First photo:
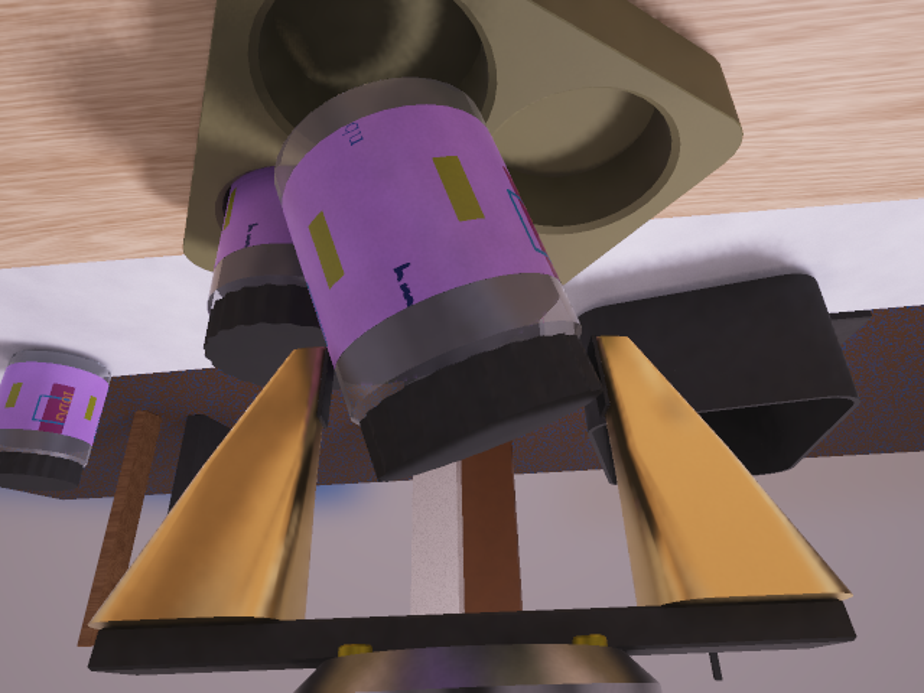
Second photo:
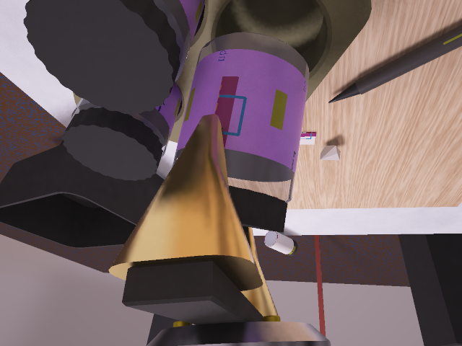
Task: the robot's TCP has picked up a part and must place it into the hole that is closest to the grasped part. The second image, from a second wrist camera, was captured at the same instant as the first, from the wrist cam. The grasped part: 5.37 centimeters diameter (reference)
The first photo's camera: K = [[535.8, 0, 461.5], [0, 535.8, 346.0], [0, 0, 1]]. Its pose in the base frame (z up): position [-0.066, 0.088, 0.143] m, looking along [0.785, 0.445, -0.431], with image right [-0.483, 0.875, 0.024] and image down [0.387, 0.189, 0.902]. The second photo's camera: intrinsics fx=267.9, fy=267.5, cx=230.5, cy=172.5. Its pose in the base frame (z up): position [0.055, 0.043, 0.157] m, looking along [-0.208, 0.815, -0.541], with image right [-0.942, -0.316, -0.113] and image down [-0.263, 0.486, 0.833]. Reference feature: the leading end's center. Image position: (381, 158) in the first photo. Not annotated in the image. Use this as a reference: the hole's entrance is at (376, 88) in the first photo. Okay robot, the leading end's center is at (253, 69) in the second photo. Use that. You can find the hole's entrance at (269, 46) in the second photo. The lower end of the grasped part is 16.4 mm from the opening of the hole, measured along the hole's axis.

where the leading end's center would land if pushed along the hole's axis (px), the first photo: (383, 112)

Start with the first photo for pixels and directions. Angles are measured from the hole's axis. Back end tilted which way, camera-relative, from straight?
Away from the camera.

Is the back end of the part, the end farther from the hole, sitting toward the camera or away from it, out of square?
Away from it
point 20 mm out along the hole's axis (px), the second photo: (267, 71)
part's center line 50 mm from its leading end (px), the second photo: (234, 167)
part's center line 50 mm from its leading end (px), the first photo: (451, 335)

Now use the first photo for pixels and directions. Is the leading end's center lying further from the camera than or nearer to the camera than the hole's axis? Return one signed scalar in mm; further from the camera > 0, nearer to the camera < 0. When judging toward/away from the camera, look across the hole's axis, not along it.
7.0

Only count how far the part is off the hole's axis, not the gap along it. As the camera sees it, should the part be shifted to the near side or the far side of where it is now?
the near side
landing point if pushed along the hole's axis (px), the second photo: (255, 49)

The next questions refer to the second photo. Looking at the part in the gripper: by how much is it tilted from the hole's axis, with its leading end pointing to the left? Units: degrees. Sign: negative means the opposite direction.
-5

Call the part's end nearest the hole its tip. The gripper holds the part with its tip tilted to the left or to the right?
The tip is tilted to the right.
